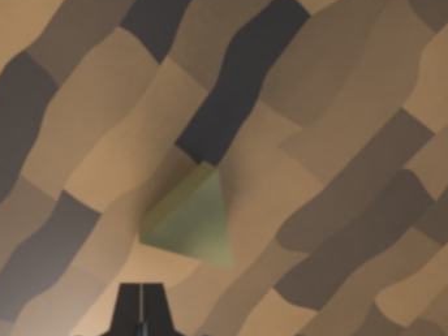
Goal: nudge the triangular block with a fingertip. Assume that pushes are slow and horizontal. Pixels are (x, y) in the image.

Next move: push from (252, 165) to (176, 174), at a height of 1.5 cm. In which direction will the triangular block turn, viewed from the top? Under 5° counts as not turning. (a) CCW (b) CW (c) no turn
a
